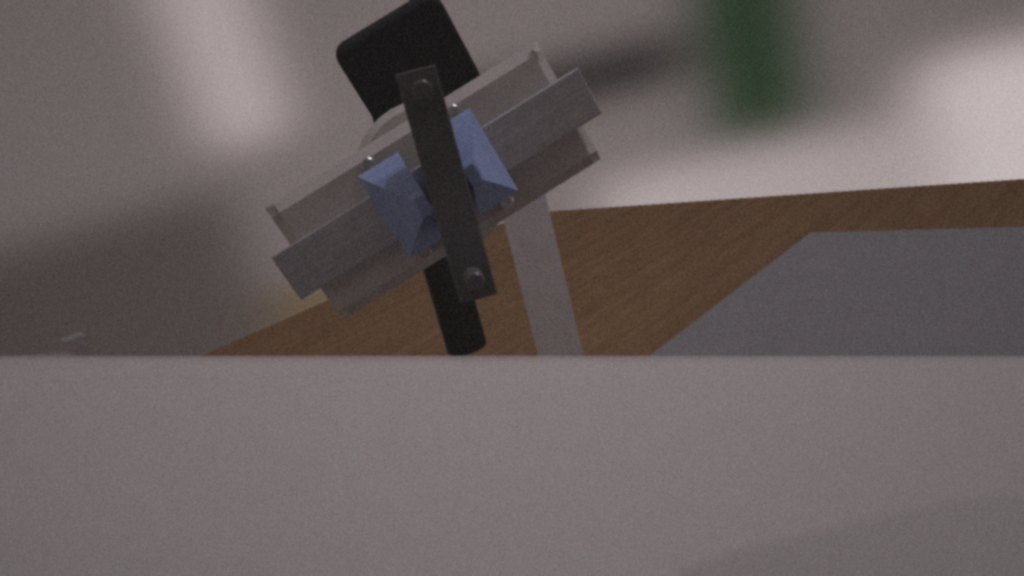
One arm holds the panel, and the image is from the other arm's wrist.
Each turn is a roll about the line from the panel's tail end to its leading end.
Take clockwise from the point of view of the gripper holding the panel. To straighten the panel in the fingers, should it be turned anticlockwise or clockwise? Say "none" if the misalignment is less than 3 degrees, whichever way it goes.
Clockwise
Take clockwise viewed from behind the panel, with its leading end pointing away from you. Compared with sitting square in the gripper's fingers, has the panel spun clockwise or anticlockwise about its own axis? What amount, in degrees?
16 degrees anticlockwise
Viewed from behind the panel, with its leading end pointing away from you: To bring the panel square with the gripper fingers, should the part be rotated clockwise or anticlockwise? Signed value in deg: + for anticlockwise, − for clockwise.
-16
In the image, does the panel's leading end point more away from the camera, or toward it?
Toward
